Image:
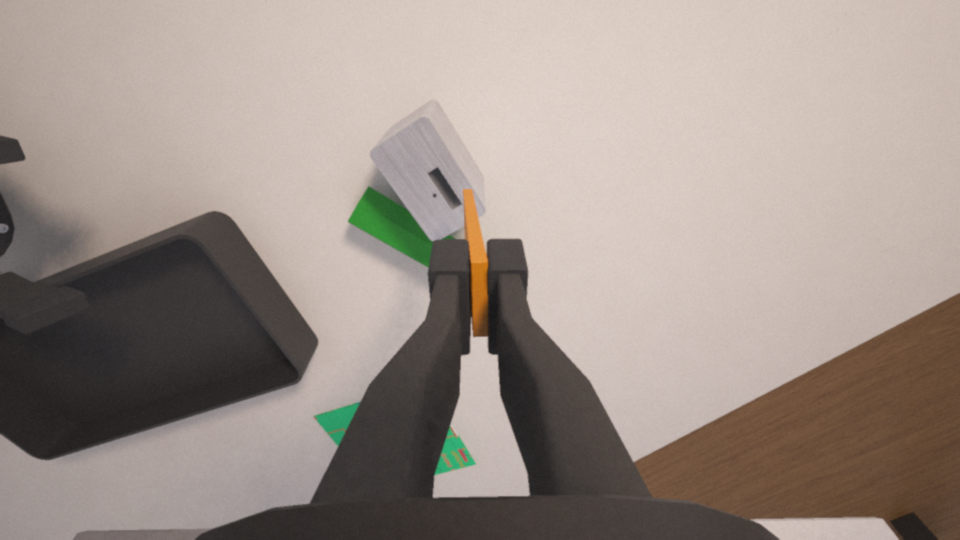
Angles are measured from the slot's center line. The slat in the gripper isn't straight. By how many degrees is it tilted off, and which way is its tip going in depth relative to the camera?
9°, tip away from the camera
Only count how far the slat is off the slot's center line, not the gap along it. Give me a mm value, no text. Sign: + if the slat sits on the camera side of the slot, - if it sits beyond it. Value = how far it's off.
2
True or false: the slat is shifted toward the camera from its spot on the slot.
True
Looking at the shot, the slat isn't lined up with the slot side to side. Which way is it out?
Right
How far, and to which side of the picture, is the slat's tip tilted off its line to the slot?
2° to the left
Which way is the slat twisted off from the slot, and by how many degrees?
Clockwise, 30°
